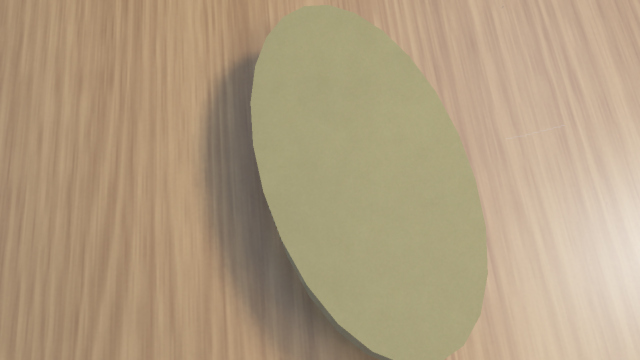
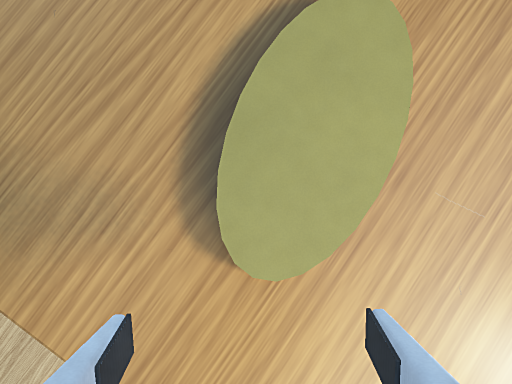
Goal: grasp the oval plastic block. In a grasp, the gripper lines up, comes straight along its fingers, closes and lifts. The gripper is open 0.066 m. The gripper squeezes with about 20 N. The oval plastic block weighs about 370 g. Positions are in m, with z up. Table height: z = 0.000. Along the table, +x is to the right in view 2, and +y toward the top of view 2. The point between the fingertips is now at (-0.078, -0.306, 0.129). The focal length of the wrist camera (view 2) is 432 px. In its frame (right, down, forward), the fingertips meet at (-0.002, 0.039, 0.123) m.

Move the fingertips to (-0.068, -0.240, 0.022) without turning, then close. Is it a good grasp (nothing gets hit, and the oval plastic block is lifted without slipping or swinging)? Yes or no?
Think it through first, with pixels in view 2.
Open fingertips: (210, 175) and (329, 172)
Their height above the table: 0.022 m
Way in: a finger hits the oval plastic block at (335, 188).
Answer: No
